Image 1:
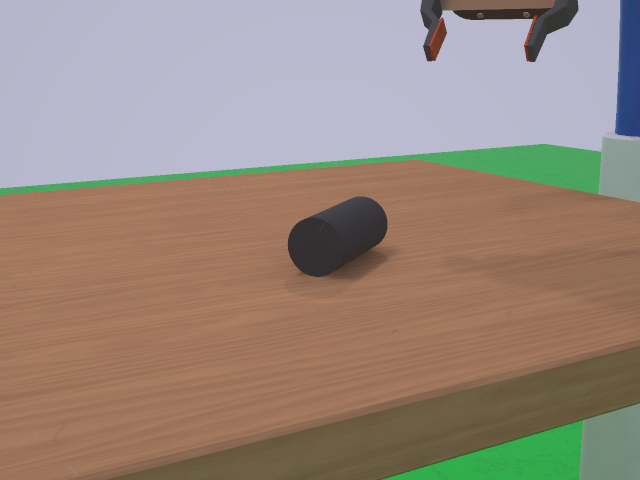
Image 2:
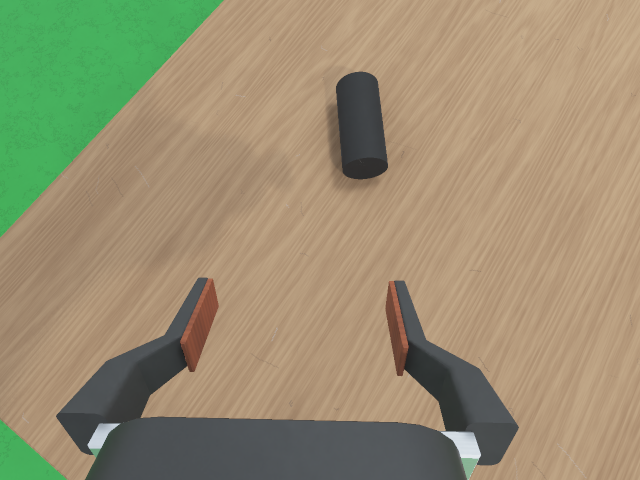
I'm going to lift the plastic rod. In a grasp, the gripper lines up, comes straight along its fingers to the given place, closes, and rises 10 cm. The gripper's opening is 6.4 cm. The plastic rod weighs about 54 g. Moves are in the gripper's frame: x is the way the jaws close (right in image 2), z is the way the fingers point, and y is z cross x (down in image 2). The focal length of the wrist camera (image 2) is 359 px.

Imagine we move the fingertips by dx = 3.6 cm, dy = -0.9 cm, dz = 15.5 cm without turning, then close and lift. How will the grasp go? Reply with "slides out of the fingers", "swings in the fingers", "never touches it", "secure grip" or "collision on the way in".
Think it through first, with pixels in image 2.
Open fingertips: [321, 138] and [410, 139]
Their height above the table: 2.3 cm
Way in: clear.
The fingers overlap it by 2.2 cm from their tips.
Width at the pads: 3.2 cm
Once gripped, the pads press on it about 10° from head-on.
Weight: about 54 g
Center of mass: [360, 126]
The pads can hold that.
Answer: secure grip

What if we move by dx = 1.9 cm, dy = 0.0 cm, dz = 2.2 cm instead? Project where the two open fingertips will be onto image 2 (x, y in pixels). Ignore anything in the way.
[273, 257] and [424, 259]

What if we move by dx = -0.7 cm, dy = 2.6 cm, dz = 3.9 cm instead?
[231, 278] and [358, 280]

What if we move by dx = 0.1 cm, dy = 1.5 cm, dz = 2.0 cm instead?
[236, 288] and [380, 290]

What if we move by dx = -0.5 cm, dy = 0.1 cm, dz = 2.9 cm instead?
[222, 250] and [366, 252]

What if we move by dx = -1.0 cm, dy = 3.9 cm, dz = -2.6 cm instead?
[188, 415] and [357, 419]

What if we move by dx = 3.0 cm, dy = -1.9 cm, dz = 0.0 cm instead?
[293, 251] and [480, 254]

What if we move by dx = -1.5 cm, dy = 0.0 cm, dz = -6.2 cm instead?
[81, 469] and [355, 476]

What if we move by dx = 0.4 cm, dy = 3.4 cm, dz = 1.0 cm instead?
[242, 335] and [384, 337]
